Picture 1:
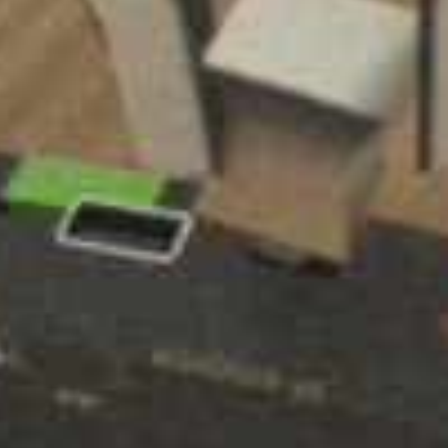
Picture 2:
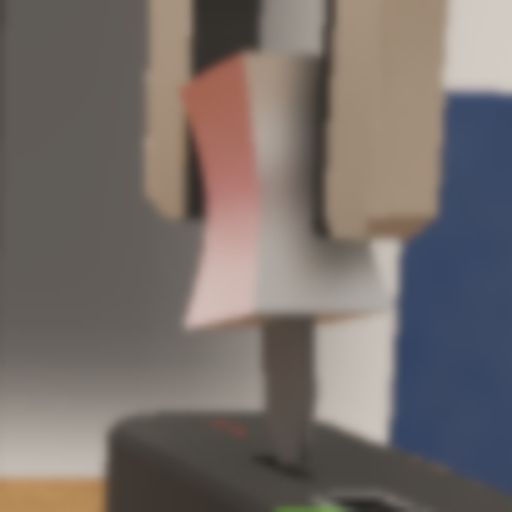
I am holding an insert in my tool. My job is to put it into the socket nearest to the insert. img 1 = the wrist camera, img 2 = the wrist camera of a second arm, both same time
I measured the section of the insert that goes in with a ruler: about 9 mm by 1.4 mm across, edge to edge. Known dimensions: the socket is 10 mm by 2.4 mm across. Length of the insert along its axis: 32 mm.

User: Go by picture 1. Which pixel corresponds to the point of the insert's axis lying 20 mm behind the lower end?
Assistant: [302, 132]
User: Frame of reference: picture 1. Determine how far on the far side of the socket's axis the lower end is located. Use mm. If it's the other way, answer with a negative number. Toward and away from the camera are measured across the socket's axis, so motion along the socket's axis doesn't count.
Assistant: +0.5
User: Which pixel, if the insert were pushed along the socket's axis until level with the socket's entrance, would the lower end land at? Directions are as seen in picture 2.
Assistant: [291, 470]
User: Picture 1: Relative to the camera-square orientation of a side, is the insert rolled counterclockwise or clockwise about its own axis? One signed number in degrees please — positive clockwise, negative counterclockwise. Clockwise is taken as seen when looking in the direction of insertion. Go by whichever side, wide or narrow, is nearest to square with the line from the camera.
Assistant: +11.0
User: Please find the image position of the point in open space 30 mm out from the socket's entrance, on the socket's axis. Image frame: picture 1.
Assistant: [265, 47]
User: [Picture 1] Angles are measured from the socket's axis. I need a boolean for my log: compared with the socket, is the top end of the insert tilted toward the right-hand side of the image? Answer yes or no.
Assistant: yes
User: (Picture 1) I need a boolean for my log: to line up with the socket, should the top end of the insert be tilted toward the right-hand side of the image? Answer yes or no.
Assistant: no
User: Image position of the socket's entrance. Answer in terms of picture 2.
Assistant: [283, 467]
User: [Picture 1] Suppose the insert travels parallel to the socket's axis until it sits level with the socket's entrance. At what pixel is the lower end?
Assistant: [279, 259]
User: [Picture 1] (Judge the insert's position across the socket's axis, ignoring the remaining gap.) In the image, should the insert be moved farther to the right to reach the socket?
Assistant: Yes
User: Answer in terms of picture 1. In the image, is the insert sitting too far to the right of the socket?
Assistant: No
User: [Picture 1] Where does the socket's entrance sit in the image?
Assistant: [293, 261]
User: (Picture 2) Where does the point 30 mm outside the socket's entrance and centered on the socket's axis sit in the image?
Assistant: [302, 99]
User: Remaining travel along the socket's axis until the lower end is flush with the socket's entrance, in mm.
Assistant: 0.5 mm
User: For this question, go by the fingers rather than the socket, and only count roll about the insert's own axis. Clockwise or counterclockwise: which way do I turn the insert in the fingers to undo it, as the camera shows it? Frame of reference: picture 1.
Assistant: counterclockwise
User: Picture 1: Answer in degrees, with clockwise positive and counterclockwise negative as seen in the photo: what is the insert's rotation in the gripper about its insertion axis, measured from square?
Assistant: +16.7°
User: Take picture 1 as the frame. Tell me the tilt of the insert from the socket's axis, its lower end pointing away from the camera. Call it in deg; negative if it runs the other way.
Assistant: +4.7
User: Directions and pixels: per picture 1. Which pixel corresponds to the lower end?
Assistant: [279, 256]
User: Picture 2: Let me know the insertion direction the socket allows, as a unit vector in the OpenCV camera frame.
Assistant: [-0.03, 0.98, 0.21]
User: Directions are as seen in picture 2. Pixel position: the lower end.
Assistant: [292, 463]
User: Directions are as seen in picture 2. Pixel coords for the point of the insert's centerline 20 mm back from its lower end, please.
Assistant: [284, 220]
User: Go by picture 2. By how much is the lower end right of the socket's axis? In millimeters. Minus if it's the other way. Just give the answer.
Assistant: +0.7
